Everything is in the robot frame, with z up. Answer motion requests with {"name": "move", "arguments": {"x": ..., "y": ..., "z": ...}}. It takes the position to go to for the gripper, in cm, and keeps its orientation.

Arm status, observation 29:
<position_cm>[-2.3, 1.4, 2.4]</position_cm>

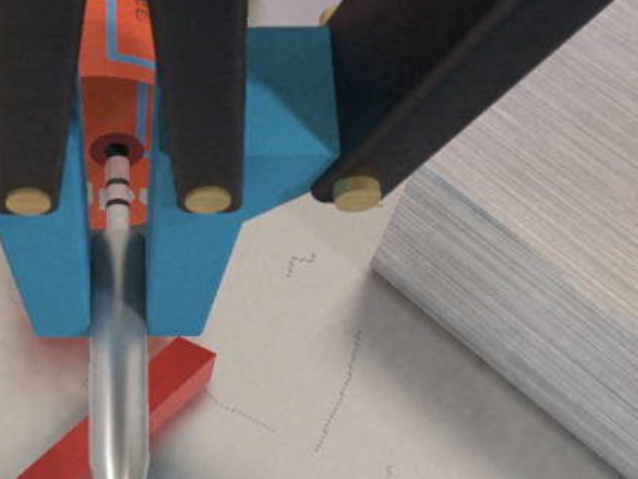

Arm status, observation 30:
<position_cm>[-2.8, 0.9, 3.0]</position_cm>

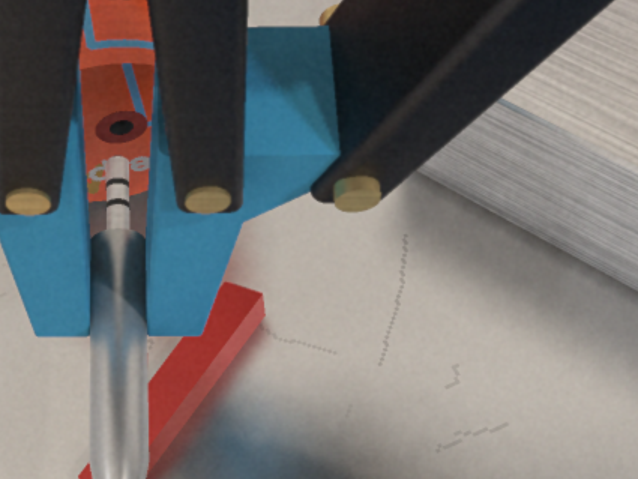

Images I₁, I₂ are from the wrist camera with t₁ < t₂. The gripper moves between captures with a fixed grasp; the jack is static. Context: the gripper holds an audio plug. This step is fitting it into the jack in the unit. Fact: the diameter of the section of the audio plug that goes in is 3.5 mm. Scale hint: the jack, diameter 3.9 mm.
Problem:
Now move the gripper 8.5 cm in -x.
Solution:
{"name": "move", "arguments": {"x": -11.3, "y": 0.9, "z": 3.0}}
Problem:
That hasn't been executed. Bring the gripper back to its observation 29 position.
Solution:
{"name": "move", "arguments": {"x": -2.3, "y": 1.4, "z": 2.4}}
